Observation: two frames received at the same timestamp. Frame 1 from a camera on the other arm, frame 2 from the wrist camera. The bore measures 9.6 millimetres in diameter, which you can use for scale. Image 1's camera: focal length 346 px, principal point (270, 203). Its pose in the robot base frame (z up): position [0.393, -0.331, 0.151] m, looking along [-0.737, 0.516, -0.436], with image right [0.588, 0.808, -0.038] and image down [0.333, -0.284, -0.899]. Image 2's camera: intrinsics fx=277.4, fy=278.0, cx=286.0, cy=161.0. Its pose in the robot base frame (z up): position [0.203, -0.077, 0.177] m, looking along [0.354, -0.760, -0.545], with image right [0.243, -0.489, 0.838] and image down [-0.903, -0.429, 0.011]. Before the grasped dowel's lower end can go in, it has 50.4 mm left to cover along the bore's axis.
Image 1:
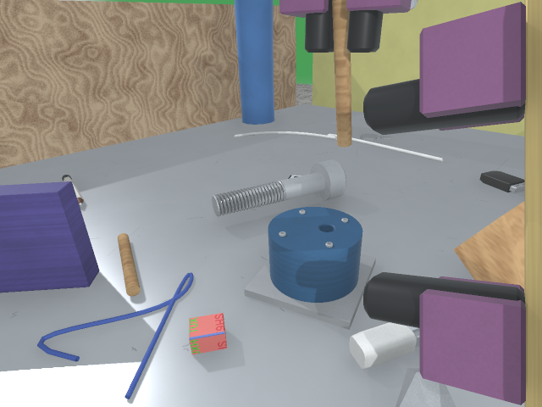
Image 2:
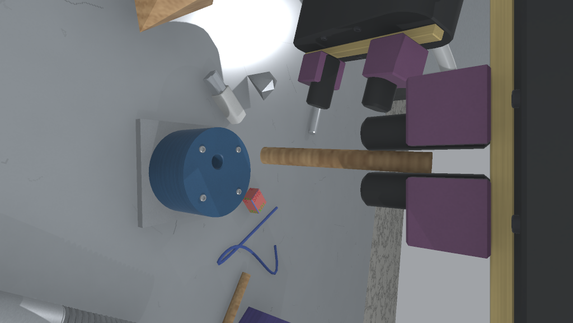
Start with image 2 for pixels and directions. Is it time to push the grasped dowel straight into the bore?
No. Swing the grasped dowel's rear end 2° toward the top of the picture and 8° toward the viewer, pivoting on its tip. Shift the grasped dowel 3.7 mm toward the bottom of the picture and 15.8 mm away from the viewer. Then slide it straight in.
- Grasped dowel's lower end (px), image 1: (344, 144)
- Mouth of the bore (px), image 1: (326, 227)
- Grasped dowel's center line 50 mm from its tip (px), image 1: (342, 55)
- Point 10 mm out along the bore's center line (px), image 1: (327, 213)
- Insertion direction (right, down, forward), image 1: [0.04, 0.90, 0.44]
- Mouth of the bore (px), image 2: (218, 161)
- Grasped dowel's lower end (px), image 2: (264, 155)
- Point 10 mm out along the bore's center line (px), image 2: (229, 161)
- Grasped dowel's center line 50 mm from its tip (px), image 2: (364, 160)
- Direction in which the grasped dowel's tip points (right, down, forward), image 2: [-0.90, -0.05, 0.43]
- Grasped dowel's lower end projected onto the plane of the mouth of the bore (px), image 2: (198, 155)
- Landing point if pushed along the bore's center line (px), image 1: (340, 218)
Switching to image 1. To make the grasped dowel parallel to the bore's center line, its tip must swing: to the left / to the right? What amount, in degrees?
Left, 4°
